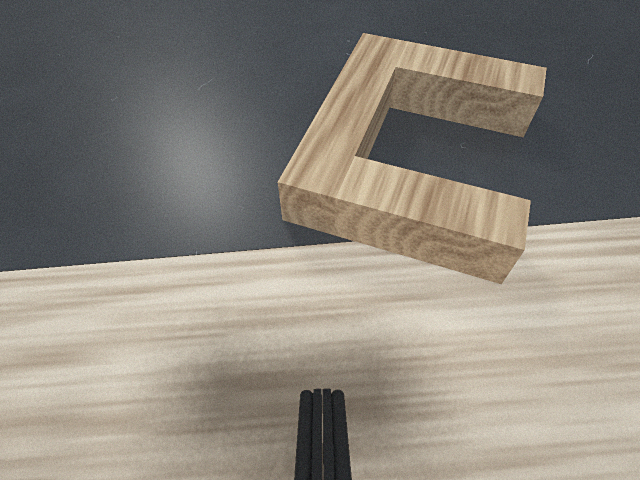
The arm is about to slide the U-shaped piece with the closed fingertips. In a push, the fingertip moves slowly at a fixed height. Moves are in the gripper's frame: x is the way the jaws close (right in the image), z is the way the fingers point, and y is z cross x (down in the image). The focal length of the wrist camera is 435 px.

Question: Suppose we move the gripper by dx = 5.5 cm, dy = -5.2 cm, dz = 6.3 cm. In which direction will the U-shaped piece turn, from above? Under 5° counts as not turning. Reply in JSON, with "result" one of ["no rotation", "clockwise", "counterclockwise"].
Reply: {"result": "counterclockwise"}

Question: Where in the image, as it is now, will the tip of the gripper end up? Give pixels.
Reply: [473, 182]

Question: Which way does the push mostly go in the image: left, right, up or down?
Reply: up

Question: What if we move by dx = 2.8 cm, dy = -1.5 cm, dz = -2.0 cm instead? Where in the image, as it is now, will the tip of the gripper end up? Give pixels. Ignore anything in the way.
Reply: [465, 427]

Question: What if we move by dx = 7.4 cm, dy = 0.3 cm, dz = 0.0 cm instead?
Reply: [616, 429]

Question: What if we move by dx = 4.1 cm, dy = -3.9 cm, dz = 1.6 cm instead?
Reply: [478, 255]
